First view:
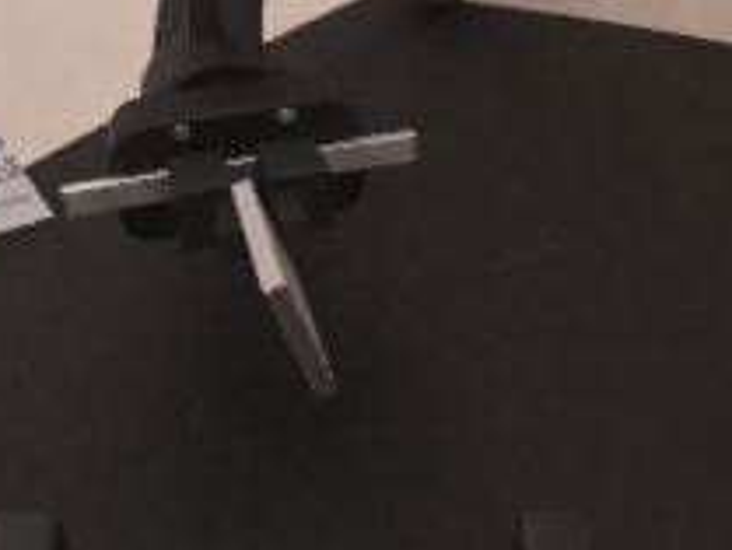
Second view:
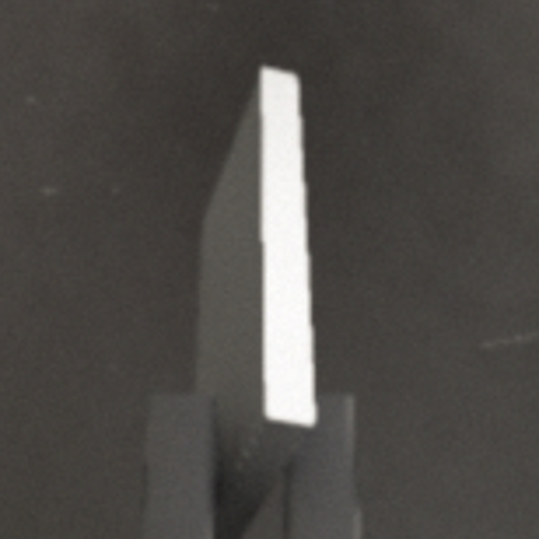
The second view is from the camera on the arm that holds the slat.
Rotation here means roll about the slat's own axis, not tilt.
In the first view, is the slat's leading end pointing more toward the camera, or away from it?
toward
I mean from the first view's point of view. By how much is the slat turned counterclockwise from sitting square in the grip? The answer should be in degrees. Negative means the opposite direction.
+17
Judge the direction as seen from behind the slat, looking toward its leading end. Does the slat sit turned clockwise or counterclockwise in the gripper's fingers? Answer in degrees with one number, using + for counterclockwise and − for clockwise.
-17
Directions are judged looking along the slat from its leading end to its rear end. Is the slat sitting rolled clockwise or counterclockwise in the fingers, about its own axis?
counterclockwise
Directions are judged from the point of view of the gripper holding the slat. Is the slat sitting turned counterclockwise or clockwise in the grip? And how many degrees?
17 deg clockwise
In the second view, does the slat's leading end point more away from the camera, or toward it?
away
